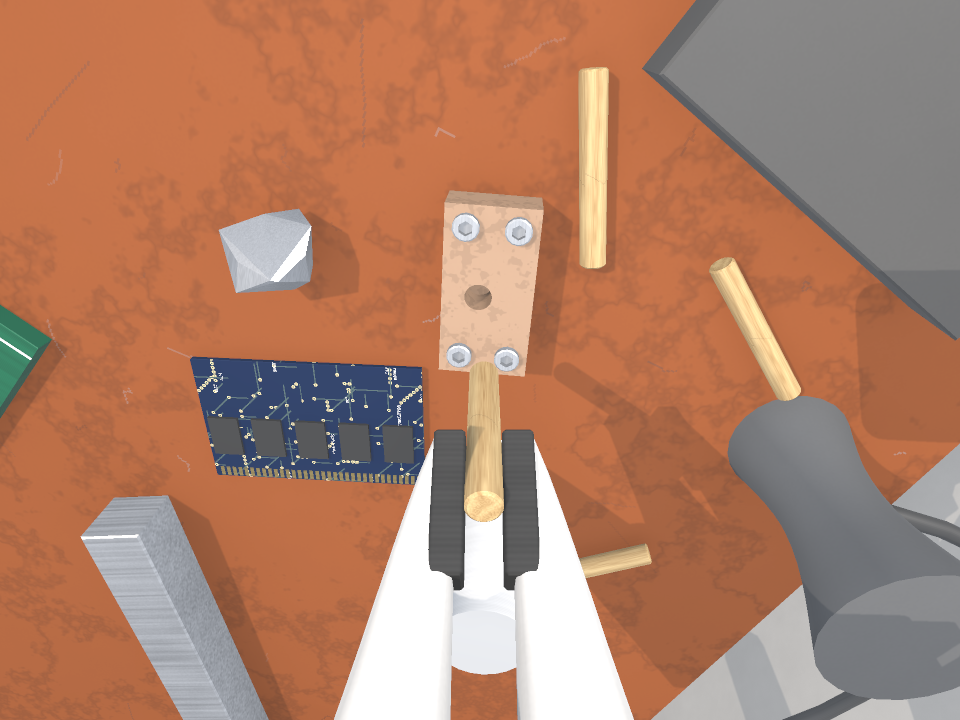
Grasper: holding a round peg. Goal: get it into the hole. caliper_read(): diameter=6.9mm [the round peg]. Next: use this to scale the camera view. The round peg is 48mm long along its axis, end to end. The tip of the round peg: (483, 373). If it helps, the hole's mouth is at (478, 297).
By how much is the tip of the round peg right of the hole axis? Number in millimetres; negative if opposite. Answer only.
3.8
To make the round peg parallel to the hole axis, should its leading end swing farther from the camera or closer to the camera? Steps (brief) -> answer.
Leading end at (483, 373)
30 mm back along its center line: (483, 447)
If it were straight, that would be at (476, 449)
The difference has a component of 3.5 px closer to the camera
At about 4.07 px/mm, that's 3.5 / 4.07 = 0.9 mm
Its tail end leans asin(0.9 / 30) = 2° that way, so its leading end points farther from the camera
So: closer
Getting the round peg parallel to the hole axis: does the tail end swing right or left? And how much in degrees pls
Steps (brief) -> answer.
Leading end at (483, 373)
30 mm back along its center line: (483, 447)
If it were straight, that would be at (476, 449)
The difference has a component of 7.4 px right
At about 5.07 px/mm, that's 7.4 / 5.07 = 1.5 mm
Its tail end leans asin(1.5 / 30) = 3° that way, so its leading end points left
So: left, 3°
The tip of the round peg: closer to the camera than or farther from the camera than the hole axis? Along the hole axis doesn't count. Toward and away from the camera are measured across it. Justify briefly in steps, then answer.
Leading end at (483, 373), hole at (478, 297)
Gap along the axis ≈ 19.8 mm
Pushed straight in, it lands at (487, 335)
Its miss has a component of 36.9 px farther from the camera
Scale that way ≈ 3.41 px/mm
Offset = 36.9 / 3.41 = 10.8 mm
So: farther
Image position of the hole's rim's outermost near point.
(479, 284)
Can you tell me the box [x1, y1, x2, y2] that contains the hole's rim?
[464, 284, 491, 310]
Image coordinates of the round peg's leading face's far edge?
(482, 383)
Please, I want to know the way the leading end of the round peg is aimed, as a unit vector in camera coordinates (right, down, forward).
[0.00, -0.46, 0.89]
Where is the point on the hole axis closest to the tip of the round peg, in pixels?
(472, 331)
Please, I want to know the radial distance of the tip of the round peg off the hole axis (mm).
11.5 mm
